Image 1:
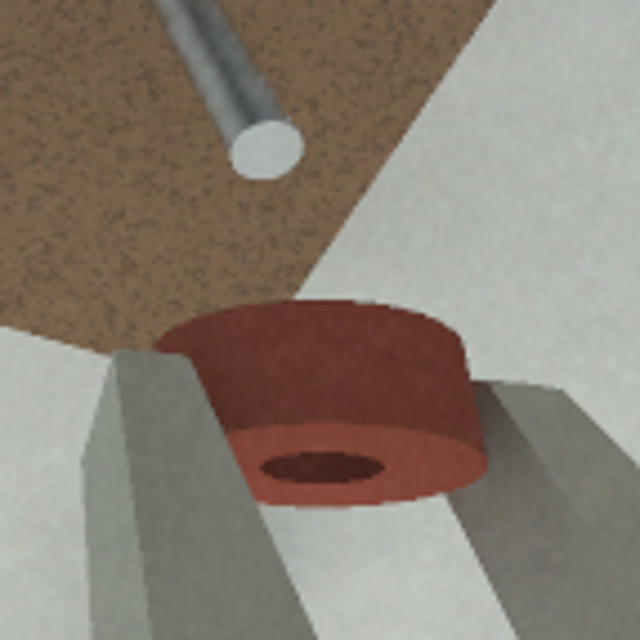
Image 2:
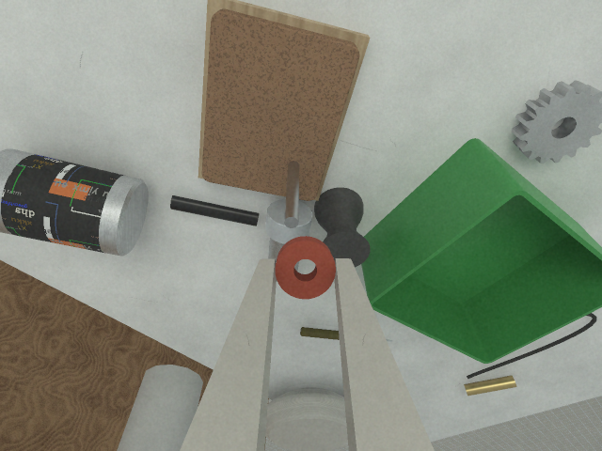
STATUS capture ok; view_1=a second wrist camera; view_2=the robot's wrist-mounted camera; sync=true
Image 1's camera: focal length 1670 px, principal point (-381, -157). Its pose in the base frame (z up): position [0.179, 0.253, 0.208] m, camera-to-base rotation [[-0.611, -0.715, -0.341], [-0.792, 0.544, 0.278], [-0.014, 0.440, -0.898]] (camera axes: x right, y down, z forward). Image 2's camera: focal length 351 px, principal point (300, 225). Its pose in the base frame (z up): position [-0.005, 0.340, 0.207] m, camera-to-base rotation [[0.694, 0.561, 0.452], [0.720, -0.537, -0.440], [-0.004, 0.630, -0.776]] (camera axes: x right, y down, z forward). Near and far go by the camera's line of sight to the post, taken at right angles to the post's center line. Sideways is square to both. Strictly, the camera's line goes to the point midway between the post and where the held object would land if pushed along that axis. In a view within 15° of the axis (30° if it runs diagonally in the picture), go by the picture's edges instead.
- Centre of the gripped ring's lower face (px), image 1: (303, 349)
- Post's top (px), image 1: (266, 150)
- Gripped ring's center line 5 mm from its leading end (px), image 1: (312, 412)
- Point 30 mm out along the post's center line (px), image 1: (392, 378)
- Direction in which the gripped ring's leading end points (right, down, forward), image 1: [0.08, -0.82, 0.57]
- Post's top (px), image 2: (291, 222)
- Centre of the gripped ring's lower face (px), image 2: (304, 263)
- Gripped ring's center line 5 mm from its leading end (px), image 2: (305, 267)
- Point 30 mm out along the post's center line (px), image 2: (289, 268)
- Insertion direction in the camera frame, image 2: [0.00, -0.63, 0.78]
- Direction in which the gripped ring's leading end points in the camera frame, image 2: [-0.01, -0.17, 0.99]
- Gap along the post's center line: 27 mm
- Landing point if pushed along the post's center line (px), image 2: (304, 222)
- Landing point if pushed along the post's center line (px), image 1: (202, 146)

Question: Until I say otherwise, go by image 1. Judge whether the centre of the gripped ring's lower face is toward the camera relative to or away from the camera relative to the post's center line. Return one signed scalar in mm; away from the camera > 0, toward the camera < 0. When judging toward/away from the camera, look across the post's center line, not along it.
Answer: -4

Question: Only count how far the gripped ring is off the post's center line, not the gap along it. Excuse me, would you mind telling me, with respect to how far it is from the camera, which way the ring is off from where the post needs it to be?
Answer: Too near the camera

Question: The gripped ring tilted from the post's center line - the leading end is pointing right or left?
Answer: Right

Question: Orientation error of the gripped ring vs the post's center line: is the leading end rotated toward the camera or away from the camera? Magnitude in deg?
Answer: Toward, 23.6 degrees

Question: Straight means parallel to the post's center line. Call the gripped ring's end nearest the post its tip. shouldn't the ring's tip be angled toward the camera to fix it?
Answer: no
